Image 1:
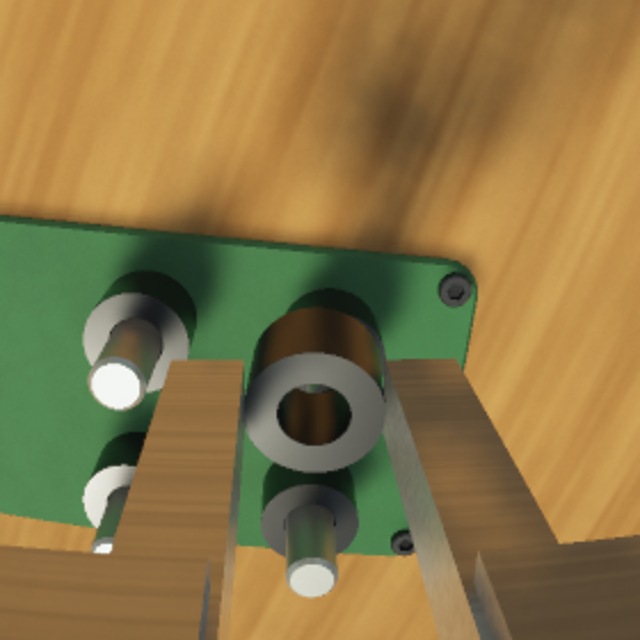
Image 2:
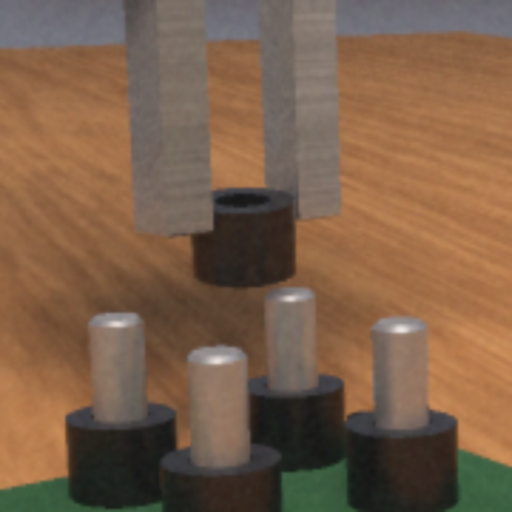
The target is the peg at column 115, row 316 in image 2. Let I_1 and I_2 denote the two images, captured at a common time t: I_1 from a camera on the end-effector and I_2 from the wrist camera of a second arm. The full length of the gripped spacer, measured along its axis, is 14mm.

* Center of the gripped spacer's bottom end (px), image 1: (316, 364)
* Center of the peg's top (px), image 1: (115, 386)
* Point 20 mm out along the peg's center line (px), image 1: (87, 447)
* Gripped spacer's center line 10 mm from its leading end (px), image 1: (314, 399)
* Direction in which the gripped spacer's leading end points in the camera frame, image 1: [0.07, -0.33, 0.94]
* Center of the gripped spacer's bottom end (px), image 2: (244, 273)
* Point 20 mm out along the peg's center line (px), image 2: (110, 204)
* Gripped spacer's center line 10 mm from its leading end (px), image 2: (243, 222)
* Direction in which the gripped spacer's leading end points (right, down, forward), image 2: [0.00, 0.96, 0.29]
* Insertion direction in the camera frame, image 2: [0.02, 0.98, 0.18]
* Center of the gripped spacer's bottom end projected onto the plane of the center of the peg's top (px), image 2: (245, 287)
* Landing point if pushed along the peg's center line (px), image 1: (315, 357)

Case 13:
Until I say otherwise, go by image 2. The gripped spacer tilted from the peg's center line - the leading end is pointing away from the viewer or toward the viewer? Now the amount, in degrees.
6 degrees away

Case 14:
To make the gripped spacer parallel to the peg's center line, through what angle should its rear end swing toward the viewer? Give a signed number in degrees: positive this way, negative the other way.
-6

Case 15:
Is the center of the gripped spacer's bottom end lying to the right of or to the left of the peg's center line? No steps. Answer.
Right

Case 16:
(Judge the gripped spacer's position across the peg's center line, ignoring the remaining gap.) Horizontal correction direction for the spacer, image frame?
left

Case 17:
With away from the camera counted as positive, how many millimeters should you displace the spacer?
-22 mm

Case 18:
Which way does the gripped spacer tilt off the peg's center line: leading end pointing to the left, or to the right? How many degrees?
0 degrees

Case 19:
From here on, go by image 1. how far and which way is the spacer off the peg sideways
30 mm right

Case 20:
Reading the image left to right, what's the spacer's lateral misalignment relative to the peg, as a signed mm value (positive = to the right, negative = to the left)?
+30 mm

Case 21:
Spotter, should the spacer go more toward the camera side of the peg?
No

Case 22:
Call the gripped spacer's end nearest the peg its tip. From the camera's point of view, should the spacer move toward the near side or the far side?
Toward the far side.
